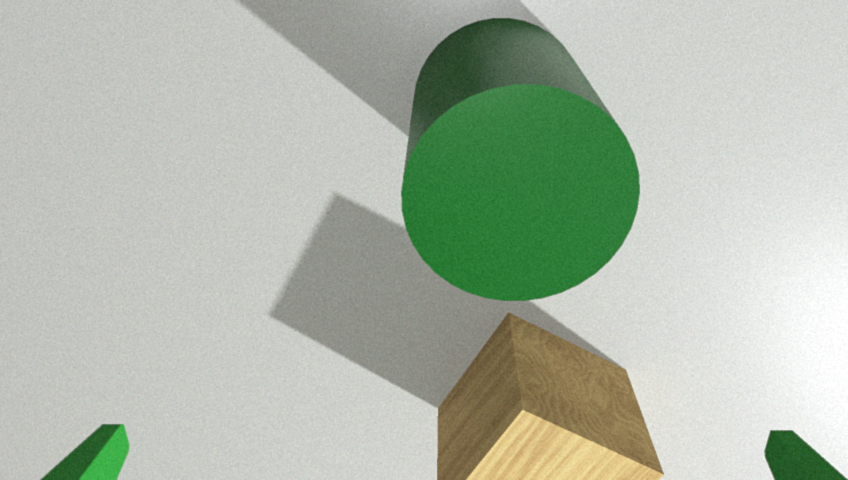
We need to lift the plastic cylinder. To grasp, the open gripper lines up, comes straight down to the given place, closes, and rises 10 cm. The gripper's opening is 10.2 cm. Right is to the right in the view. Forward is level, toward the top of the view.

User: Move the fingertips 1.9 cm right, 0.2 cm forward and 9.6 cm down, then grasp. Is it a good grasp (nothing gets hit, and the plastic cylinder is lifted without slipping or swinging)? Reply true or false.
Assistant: true

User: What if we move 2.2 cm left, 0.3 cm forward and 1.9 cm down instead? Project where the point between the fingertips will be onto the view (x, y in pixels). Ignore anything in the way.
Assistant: (322, 348)

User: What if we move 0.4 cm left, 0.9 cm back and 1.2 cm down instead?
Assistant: (419, 425)

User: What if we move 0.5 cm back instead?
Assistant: (442, 459)

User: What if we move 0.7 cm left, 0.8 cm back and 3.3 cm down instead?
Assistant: (407, 350)

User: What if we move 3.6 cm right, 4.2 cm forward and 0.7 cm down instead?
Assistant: (705, 177)
